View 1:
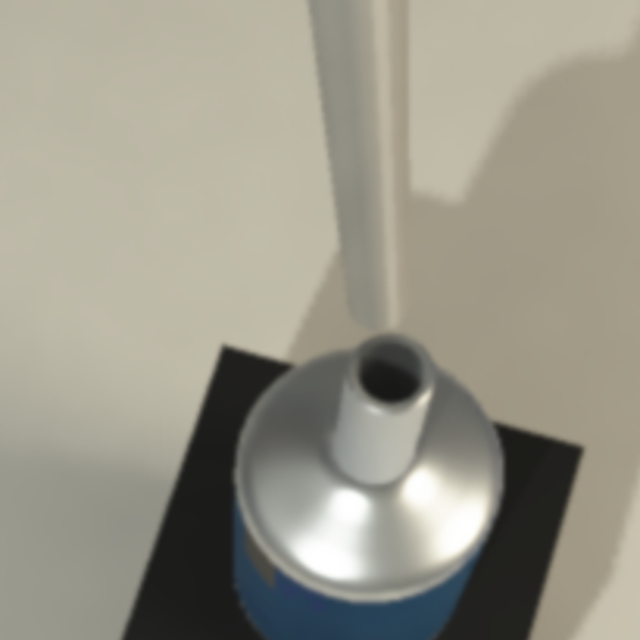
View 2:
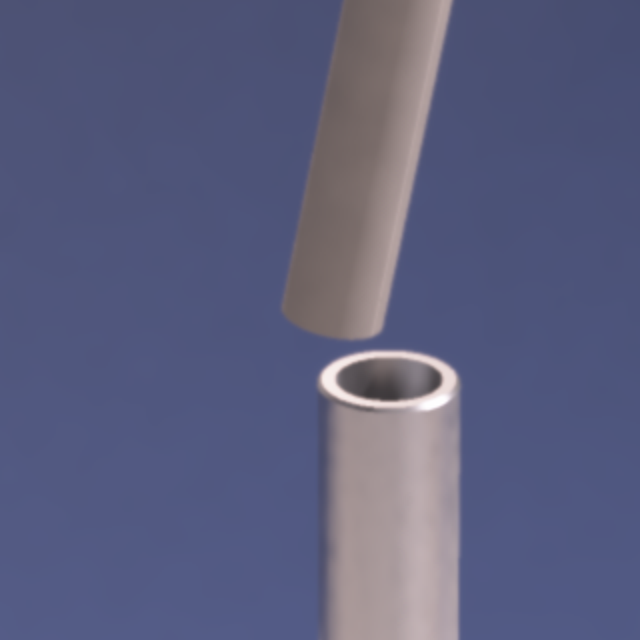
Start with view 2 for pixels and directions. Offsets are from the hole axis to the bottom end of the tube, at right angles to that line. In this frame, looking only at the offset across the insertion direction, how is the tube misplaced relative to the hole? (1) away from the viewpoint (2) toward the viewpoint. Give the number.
2
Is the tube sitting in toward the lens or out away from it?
in
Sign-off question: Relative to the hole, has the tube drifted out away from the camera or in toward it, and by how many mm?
In toward the camera, 5.9 mm
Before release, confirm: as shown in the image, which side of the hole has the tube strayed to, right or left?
Left
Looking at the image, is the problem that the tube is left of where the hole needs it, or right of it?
It's left of it.
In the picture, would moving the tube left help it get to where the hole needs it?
No
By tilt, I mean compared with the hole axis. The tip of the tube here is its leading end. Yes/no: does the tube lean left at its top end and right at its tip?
no
